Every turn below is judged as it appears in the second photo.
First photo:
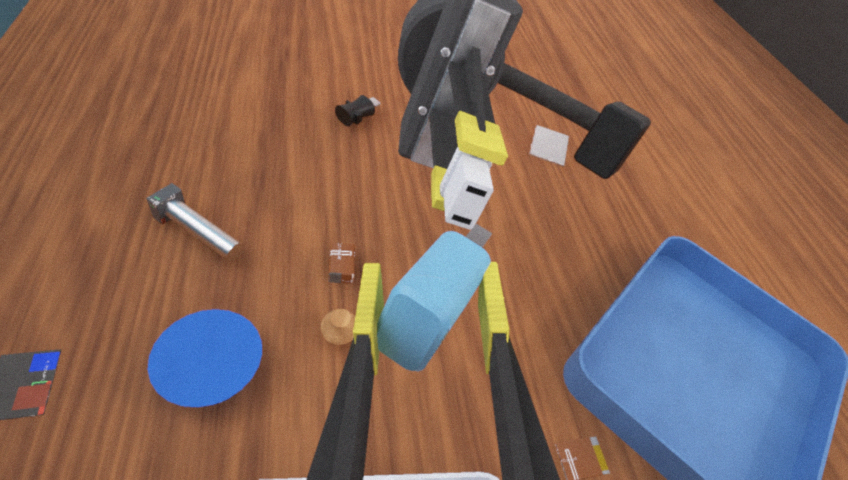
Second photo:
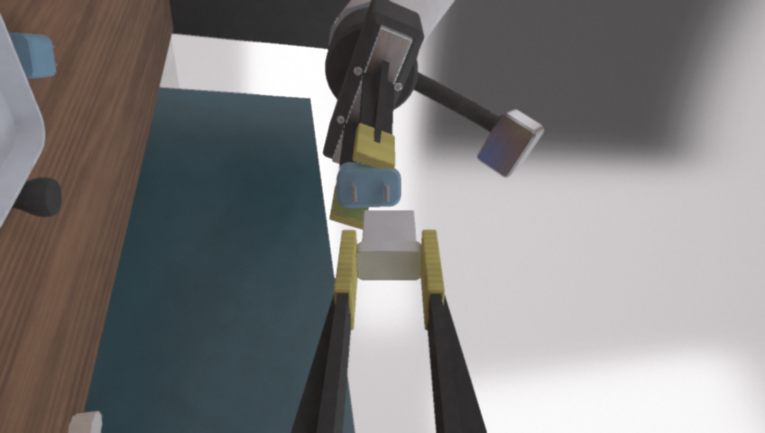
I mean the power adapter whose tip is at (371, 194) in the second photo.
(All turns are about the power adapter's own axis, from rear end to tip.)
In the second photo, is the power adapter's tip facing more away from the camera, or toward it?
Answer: toward
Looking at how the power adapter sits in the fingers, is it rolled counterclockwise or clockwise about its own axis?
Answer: counterclockwise
